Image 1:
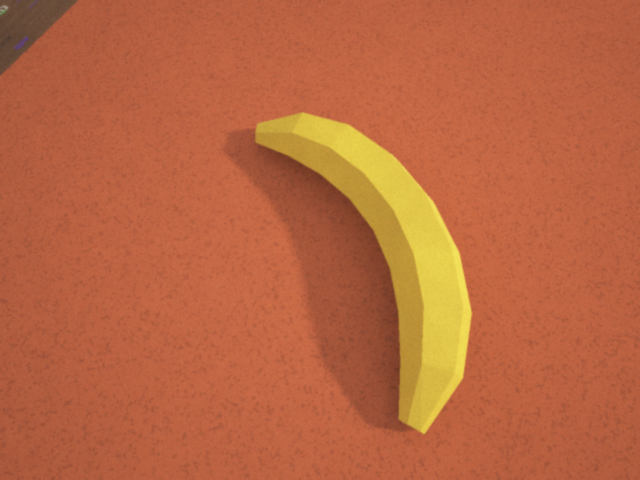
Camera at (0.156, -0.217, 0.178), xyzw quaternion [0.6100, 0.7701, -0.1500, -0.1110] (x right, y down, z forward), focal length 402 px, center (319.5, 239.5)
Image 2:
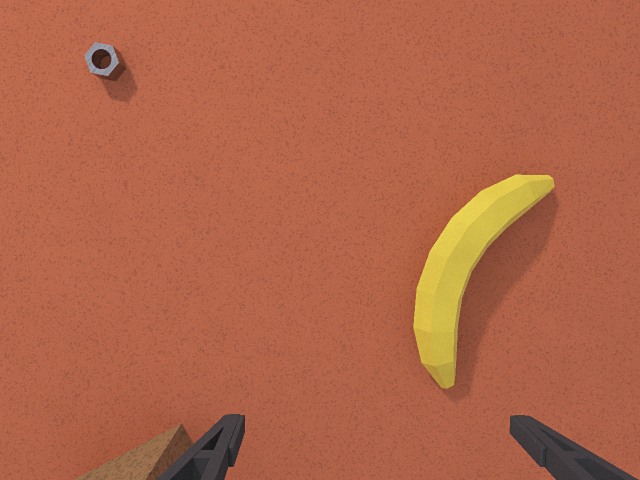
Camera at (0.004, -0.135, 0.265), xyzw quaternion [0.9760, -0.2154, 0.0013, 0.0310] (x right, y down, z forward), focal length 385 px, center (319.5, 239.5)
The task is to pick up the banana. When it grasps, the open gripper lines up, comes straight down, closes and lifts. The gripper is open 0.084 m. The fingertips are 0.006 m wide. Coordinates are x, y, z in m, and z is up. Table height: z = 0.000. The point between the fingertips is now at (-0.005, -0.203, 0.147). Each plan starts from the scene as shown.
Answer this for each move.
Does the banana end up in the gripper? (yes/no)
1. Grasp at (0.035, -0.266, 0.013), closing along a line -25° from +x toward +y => no
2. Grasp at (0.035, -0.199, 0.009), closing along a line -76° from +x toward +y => no
